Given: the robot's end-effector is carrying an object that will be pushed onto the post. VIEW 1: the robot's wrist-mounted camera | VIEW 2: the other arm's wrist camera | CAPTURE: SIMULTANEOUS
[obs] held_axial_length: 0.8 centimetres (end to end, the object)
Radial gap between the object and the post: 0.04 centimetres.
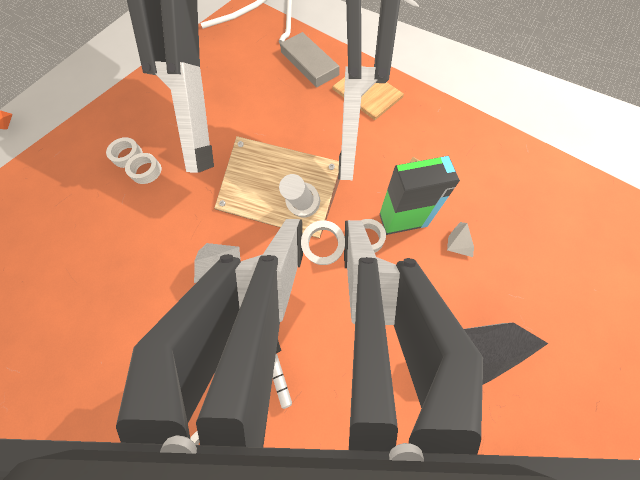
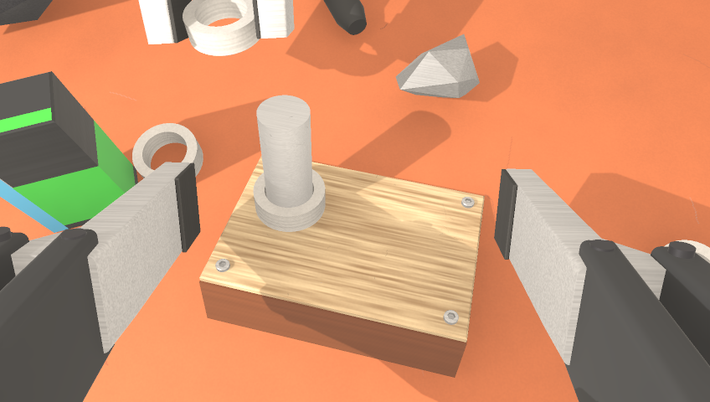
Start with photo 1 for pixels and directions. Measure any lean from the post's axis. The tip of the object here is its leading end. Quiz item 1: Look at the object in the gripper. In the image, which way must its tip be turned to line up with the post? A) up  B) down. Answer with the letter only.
A
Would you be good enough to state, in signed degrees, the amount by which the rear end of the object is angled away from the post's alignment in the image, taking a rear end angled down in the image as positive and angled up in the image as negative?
-3°
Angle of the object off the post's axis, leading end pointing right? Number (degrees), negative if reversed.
-5
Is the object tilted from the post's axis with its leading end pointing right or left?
left
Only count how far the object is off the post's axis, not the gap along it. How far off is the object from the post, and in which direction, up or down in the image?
34.1 mm down
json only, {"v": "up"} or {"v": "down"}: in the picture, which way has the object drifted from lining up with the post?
{"v": "down"}
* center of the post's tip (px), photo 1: (291, 186)
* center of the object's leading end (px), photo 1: (323, 244)
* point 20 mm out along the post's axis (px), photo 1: (283, 176)
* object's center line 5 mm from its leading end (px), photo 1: (323, 242)
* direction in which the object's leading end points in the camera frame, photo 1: [0.02, 0.15, 0.99]
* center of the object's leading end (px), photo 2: (226, 33)
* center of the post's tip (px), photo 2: (283, 112)
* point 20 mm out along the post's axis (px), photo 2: (278, 51)
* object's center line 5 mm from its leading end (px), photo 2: (223, 19)
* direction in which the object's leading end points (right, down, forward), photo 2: [0.04, 0.61, 0.79]
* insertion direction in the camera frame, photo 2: [-0.04, 0.66, 0.75]
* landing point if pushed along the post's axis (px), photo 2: (228, 43)
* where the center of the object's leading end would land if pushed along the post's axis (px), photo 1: (324, 244)
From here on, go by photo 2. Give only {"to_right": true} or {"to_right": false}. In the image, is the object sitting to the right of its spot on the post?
{"to_right": false}
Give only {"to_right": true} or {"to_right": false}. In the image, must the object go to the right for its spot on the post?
{"to_right": true}
